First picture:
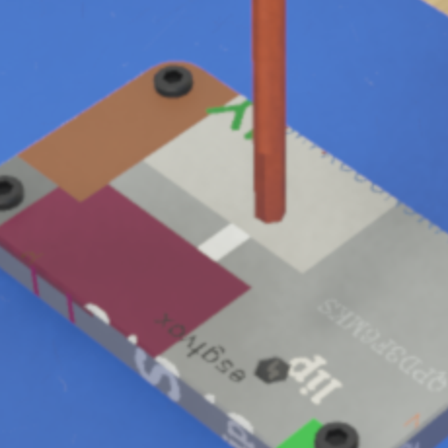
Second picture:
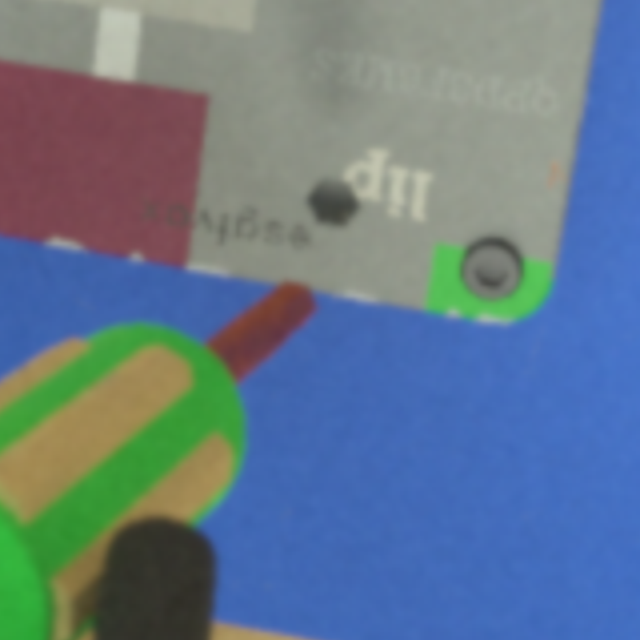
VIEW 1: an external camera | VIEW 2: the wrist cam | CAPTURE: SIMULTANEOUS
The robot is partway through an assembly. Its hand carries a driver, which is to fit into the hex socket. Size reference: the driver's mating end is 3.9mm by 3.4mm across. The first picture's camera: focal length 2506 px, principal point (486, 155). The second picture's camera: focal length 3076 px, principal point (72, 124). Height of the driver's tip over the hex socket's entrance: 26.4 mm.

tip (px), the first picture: (270, 216)
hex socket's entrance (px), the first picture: (272, 369)
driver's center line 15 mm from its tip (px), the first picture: (269, 108)
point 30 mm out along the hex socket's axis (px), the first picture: (262, 200)
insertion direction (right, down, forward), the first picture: [-0.02, 0.72, 0.69]
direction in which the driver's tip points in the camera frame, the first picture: [-0.04, 0.85, 0.53]
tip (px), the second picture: (294, 302)
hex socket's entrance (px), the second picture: (333, 203)
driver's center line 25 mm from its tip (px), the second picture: (216, 367)
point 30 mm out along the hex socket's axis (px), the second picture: (287, 332)
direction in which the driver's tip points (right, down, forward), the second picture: [0.30, -0.13, 0.95]
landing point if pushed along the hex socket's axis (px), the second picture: (334, 190)
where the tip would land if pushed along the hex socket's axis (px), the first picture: (278, 364)

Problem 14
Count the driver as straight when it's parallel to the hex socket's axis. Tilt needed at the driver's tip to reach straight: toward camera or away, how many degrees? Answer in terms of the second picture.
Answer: Toward, 8°

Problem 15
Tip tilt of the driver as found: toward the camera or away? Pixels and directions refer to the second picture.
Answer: As found, the tip is tilted 8° away from the camera.

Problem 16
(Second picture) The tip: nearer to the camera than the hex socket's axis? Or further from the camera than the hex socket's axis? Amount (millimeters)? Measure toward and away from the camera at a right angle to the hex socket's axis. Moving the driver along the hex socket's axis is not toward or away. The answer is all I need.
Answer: 1.1 mm nearer

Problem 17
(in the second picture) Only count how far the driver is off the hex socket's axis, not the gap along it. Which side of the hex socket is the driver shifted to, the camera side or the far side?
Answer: The camera side, 1.1 mm.

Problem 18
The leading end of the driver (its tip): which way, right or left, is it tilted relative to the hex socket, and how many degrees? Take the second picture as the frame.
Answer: Right, 9°

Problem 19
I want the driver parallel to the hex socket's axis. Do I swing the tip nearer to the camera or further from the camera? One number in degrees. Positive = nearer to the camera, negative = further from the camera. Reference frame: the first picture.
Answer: -12
